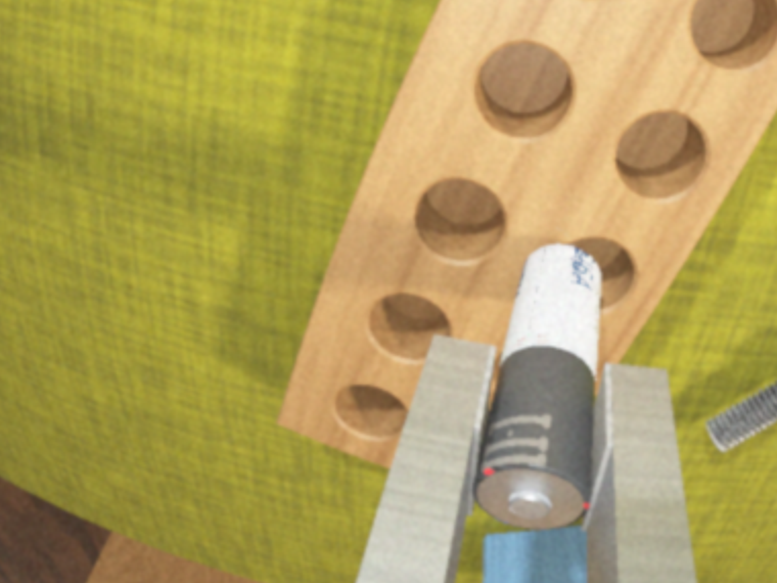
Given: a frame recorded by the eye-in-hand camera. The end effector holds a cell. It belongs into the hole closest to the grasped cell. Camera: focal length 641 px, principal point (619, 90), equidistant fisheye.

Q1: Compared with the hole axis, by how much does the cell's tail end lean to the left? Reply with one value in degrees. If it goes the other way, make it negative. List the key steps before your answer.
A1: Tip at (561, 276)
50 mm back along its center line: (530, 501)
If it were straight, that would be at (586, 491)
The difference has a component of 57.8 px to the left
At about 8.39 px/mm, that's 57.8 / 8.39 = 6.9 mm
Its tail end leans asin(6.9 / 50) = 8° that way, so its tip points to the right
Answer: 8

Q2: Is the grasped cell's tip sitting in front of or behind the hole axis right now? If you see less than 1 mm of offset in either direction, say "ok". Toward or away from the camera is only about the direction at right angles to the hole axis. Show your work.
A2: Tip at (561, 276), hole at (591, 277)
Gap along the axis ≈ 1.0 mm
Pushed straight in, it lands at (561, 273)
Its miss has a component of 8.0 px toward the viewer
Scale that way ≈ 4.55 px/mm
Offset = 8.0 / 4.55 = 1.8 mm
Answer: in front

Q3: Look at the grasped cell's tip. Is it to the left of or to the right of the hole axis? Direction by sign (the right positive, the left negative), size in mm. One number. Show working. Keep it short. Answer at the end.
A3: Tip at (561, 276), hole at (591, 277)
Gap along the axis ≈ 1.0 mm
Pushed straight in, it lands at (561, 273)
Its miss has a component of 29.7 px to the left
Scale that way ≈ 5.43 px/mm
Offset = 29.7 / 5.43 = 5.5 mm
Answer: -5.5

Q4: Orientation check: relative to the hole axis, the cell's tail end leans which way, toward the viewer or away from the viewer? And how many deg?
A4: 1° away
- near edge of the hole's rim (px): (586, 240)
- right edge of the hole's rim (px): (634, 271)
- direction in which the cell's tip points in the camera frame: [0.00, -0.30, 0.95]
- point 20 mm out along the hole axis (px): (603, 343)
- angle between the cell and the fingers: 2°
